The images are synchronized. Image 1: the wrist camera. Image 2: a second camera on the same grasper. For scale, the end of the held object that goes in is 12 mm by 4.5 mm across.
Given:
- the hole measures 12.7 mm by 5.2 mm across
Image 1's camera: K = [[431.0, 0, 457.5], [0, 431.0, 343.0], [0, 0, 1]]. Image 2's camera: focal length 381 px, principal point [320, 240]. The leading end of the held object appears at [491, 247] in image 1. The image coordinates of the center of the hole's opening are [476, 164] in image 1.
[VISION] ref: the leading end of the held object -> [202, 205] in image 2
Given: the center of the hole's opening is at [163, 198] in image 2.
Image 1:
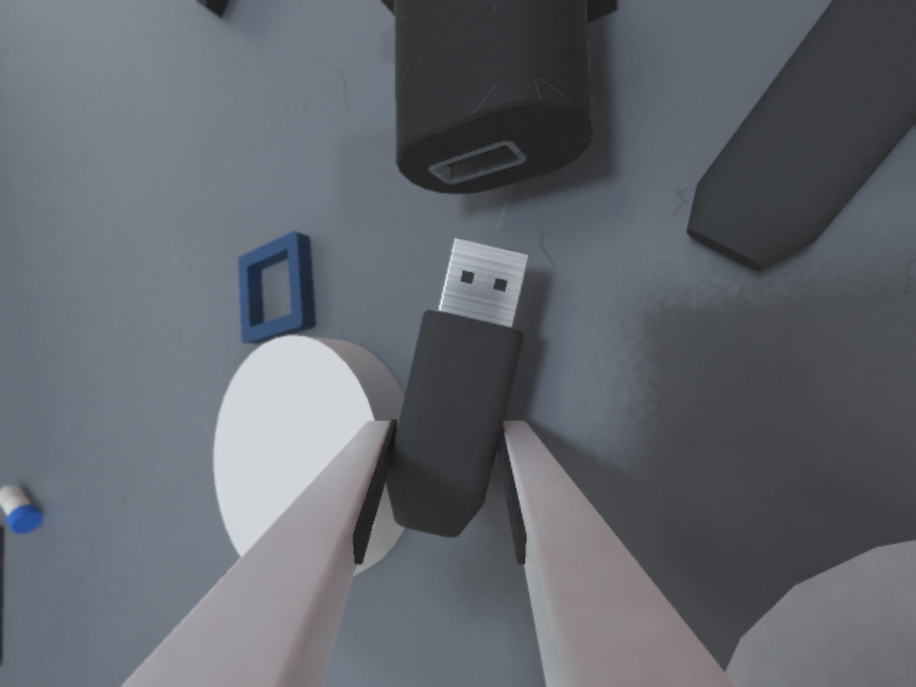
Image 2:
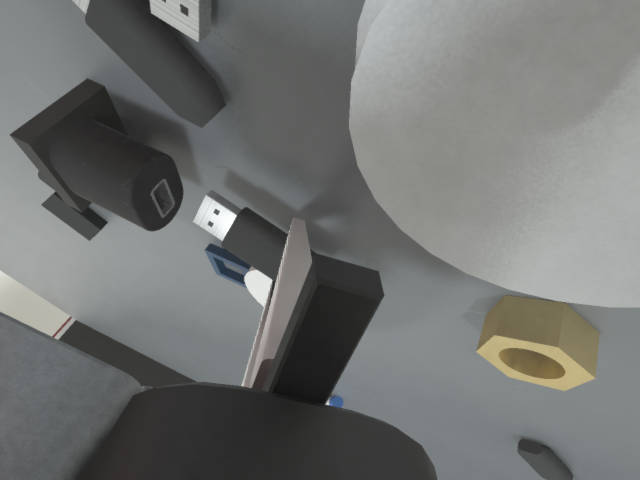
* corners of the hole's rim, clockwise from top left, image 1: [433, 168], [506, 144], [520, 159], [450, 181]
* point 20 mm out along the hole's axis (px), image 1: [479, 290]
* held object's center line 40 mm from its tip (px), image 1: [436, 486]
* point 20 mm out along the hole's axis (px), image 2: [215, 224]
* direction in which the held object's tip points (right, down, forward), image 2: [-0.83, -0.56, -0.08]
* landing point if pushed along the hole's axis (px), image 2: [170, 190]
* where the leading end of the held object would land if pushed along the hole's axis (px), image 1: [489, 173]
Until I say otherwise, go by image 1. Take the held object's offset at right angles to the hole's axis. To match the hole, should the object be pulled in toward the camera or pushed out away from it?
Pulled in
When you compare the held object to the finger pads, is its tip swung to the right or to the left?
right
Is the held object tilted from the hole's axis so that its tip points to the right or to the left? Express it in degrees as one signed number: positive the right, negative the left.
14.7
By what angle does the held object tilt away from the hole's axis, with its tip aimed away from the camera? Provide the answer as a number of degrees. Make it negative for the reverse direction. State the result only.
-6.9
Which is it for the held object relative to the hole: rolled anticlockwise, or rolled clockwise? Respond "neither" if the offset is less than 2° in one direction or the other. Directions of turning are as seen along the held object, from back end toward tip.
clockwise
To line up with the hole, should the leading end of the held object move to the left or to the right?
left
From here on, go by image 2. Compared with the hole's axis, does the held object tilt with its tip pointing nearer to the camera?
yes
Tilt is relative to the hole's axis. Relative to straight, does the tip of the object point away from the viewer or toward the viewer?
toward
